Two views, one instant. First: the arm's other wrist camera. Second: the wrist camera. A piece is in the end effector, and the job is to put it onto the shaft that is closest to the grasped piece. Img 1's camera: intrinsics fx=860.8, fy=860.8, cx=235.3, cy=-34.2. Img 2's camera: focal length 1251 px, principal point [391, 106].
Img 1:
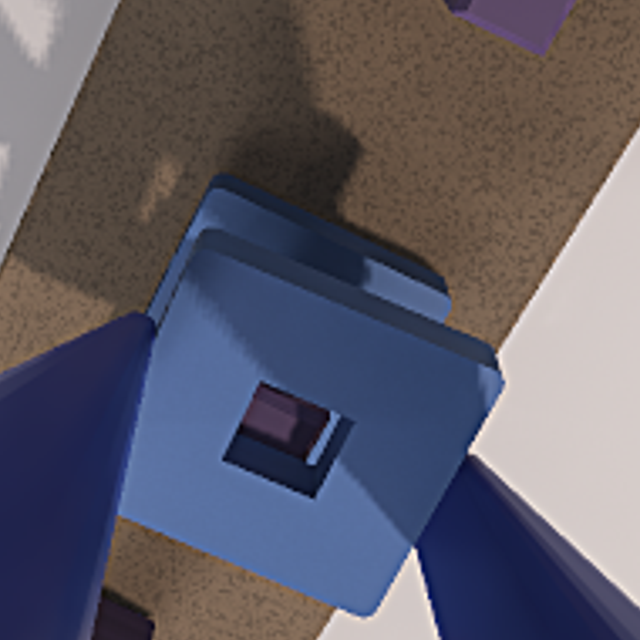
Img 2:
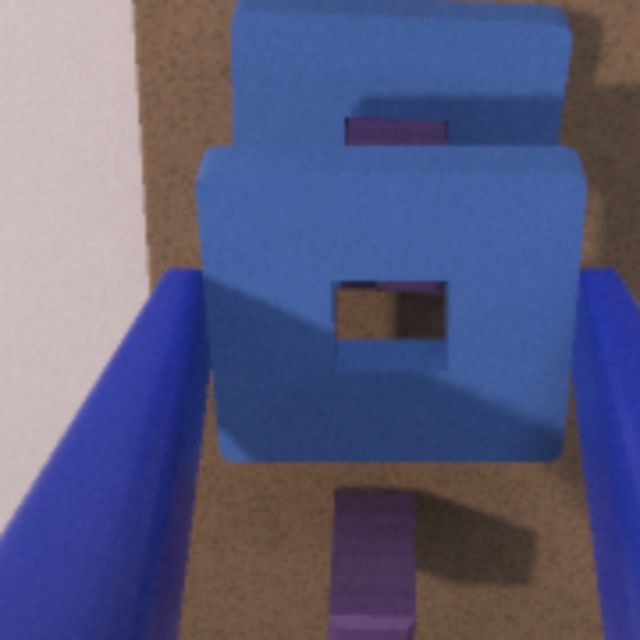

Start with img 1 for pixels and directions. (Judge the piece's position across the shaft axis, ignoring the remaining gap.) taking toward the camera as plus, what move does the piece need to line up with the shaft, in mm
-6 mm
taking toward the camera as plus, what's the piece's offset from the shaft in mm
+6 mm
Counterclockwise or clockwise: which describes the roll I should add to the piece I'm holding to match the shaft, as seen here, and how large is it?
Clockwise, 3°.
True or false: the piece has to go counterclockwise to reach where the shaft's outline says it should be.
False.
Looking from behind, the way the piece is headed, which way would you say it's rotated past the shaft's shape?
Counterclockwise.
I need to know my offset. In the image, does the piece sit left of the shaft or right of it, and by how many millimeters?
Right of it, 3 mm
